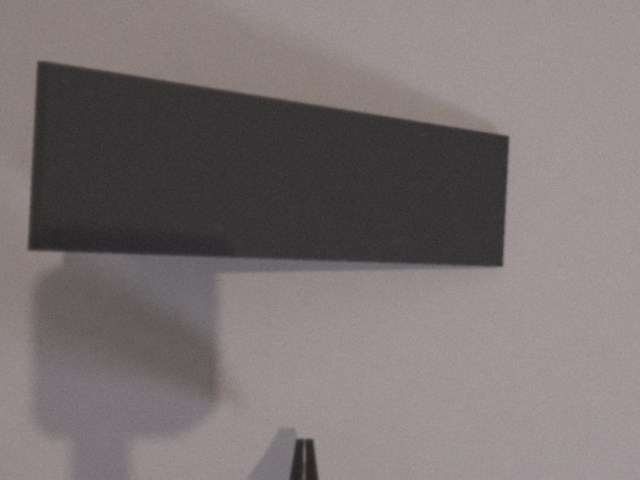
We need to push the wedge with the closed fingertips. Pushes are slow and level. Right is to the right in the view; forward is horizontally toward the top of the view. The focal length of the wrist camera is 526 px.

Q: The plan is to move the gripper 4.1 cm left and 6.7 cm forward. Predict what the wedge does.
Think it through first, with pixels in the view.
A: The push goes from (304, 453) to (140, 184).
In the view, it goes mostly up.
The center of mass is at (249, 183).
The push's line passes left of the center of mass.
Pushing up, left of the center of mass, turns it clockwise.
Answer: It slides, and turns clockwise by about 20° (seen from above).
